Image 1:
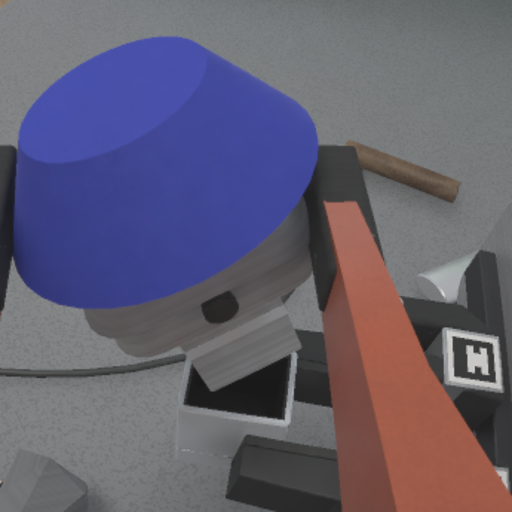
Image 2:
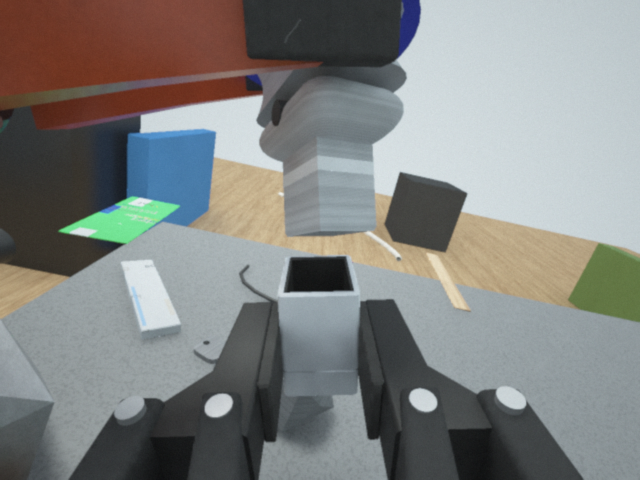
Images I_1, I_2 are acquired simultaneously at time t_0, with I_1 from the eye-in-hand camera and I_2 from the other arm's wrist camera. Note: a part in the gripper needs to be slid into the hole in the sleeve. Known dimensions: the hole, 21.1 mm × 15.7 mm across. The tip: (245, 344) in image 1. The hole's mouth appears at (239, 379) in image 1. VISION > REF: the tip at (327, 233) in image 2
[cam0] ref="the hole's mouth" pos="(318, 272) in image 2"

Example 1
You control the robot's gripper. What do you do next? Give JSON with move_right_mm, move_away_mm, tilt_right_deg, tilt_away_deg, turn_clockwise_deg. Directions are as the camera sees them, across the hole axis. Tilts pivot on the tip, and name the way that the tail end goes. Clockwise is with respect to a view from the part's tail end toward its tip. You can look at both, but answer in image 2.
{"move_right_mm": -2.7, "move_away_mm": 0.1, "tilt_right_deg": 1, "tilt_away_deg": -22, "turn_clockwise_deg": 28}

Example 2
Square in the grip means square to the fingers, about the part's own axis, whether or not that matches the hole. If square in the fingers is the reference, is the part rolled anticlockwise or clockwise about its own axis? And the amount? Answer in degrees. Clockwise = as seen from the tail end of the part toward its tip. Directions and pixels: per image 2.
16° anticlockwise
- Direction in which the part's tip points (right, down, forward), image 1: [0.36, 0.70, 0.62]
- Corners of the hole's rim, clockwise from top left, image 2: (291, 258), (344, 256), (351, 290), (286, 291)
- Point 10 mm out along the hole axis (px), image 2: (317, 237)
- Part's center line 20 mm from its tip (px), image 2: (324, 157)
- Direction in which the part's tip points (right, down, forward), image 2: [0.04, 1.00, -0.04]
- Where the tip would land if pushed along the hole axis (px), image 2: (328, 272)
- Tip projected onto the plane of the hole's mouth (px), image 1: (241, 369)
